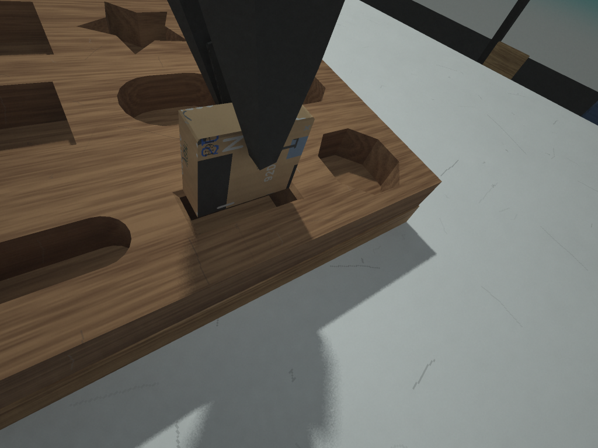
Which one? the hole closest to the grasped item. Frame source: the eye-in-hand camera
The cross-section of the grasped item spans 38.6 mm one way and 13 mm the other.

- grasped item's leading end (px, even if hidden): (239, 189)
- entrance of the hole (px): (242, 195)
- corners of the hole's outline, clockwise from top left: (179, 194), (277, 167), (298, 197), (198, 232)
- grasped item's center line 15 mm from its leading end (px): (243, 162)
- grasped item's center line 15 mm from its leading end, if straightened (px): (243, 162)
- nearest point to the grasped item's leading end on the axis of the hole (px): (243, 191)
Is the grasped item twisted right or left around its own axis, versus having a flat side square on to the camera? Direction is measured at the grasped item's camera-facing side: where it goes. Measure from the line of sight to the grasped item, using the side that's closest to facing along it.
right
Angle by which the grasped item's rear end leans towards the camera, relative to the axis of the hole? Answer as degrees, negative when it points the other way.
0
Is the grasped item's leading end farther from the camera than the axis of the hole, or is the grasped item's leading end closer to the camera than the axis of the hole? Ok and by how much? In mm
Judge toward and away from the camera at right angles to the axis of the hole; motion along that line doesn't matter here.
0.3 mm farther
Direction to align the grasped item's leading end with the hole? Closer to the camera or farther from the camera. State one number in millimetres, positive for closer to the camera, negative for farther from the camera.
+0.3
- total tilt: 0°
